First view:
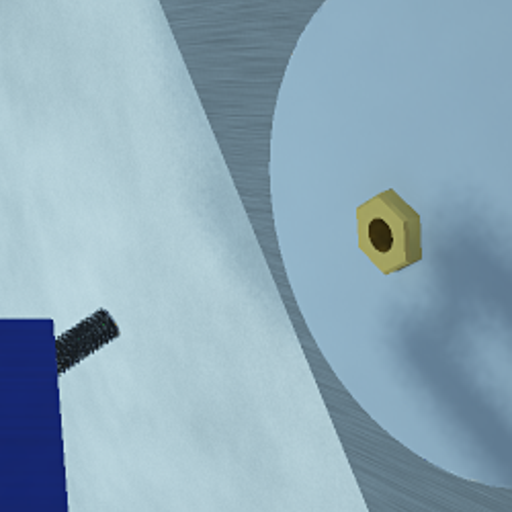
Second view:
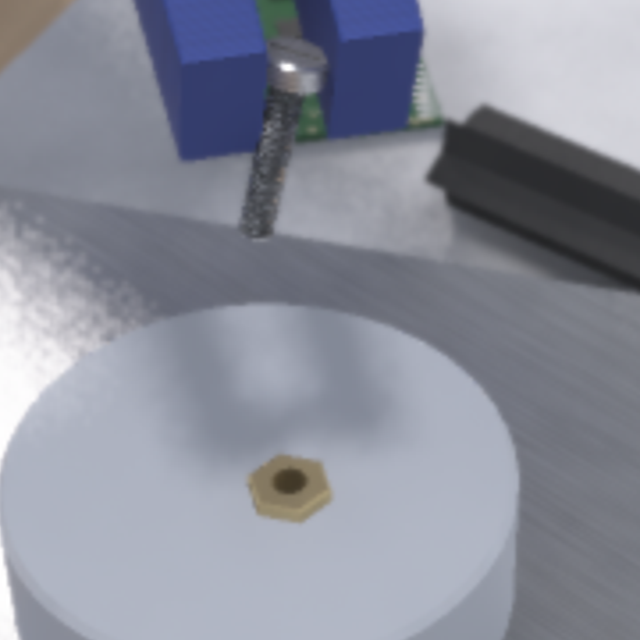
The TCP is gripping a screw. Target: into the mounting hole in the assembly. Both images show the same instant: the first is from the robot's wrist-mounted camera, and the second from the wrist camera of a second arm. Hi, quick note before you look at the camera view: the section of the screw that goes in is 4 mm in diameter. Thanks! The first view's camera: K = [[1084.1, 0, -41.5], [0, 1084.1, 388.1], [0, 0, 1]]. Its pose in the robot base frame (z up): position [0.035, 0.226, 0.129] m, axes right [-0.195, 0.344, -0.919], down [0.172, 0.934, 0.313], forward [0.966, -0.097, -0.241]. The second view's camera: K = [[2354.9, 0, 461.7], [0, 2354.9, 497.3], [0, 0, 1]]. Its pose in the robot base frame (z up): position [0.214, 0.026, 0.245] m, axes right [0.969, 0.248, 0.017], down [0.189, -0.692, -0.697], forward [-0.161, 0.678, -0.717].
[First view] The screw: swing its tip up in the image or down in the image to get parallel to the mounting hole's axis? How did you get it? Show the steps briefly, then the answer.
Tip at [110, 321]
10 mm back along its center line: [36, 371]
If it were straight, that would be at [29, 349]
The difference has a component of 23.4 px down in the image
At about 9.13 px/mm, that's 23.4 / 9.13 = 2.6 mm
Its rear end leans asin(2.6 / 10) = 15° that way, so its tip points up in the image
Answer: Down
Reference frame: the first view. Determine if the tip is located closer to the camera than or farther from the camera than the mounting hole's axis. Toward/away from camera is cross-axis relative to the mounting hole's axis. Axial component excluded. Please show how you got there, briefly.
The first view: tip at [110, 321], mounting hole at [380, 235]
The second view: tip at [255, 232], mounting hole at [289, 481]
Let g be the gap along the axis, d the offset away from the first view's camera, and s the offset downward in the first view
s ≈ -0.5 mm
In the first view it looks 29.0 mm out along the axis: 0.8 g + 0.59 d = 29.0
In the second view it looks -2.3 mm across the axis (right is positive): 0.9 d + 0.43 s = -2.3
Solving: g = 38.0 mm, d = -2.3 mm
Answer: Closer
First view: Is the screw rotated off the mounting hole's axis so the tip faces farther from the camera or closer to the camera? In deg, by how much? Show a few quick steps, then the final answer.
If it were straight, the screw would be seen about 67° from end-on
It's seen about 76° from end-on
Its rear end leans 76 - 67 = 9° farther from the camera, so its tip points closer to the camera
Answer: 9 deg closer
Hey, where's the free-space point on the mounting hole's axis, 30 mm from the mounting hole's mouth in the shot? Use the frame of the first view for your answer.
[164, 308]
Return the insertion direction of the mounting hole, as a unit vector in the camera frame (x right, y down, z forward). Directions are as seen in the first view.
[0.92, -0.31, 0.24]
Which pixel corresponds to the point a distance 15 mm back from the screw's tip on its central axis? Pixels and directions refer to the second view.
[282, 108]
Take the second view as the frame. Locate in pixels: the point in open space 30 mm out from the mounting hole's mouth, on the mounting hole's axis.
[279, 289]
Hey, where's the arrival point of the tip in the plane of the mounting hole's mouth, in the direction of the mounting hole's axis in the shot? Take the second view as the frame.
[270, 479]
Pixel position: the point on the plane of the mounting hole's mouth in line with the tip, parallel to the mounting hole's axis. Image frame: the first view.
[390, 227]
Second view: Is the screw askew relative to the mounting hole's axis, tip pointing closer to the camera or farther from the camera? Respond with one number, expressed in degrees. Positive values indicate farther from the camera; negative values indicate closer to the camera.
-10
